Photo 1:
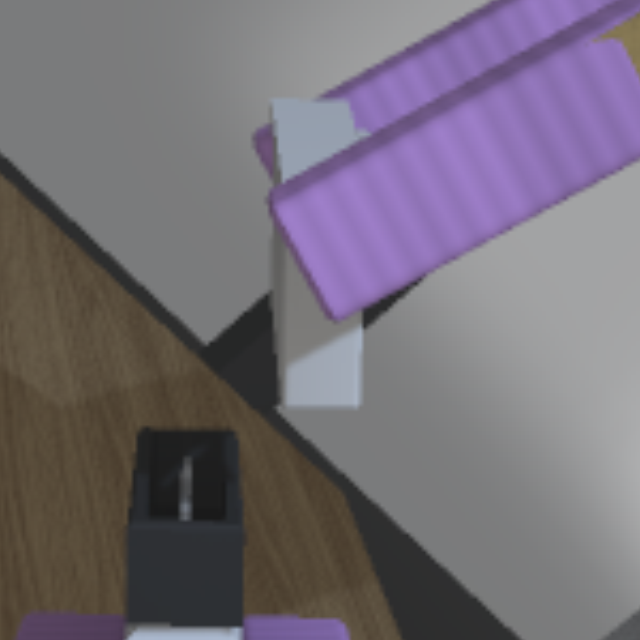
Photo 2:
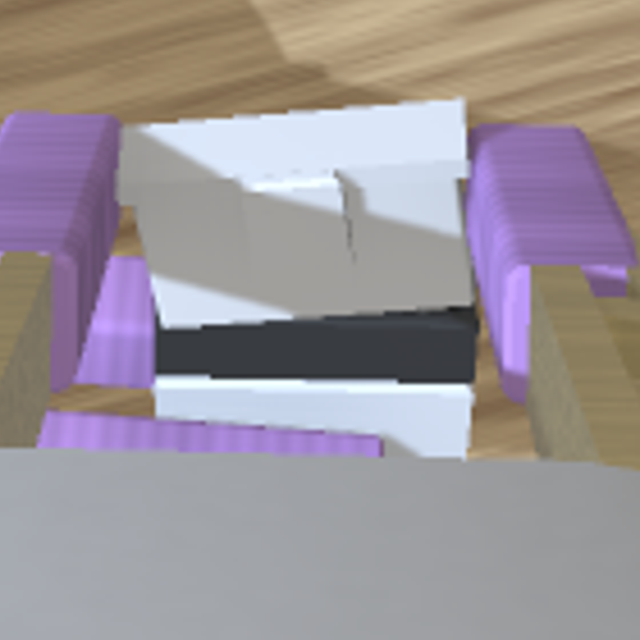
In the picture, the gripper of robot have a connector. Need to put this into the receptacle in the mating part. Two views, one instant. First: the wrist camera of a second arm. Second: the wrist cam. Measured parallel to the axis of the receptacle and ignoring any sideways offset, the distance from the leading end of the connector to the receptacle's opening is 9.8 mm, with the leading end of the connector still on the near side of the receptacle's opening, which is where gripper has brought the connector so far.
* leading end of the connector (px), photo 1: (311, 349)
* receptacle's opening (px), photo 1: (186, 471)
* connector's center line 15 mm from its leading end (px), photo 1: (317, 157)
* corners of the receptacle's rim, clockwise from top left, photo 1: (152, 430), (222, 431), (226, 520), (144, 518)
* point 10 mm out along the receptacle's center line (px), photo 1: (189, 343)
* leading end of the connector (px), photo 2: (317, 291)
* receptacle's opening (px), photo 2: (316, 282)
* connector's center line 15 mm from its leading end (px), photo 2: (292, 153)
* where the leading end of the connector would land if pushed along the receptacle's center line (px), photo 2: (314, 373)
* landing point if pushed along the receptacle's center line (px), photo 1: (307, 474)
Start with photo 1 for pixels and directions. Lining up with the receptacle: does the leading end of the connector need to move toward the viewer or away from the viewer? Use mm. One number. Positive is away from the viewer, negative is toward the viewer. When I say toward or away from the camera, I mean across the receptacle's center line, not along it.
-0.3
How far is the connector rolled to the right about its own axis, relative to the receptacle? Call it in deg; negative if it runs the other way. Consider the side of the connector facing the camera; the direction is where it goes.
0.0
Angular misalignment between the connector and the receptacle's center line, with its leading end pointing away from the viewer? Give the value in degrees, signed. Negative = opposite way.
8.5
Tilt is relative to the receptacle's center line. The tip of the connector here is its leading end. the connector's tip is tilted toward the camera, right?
no
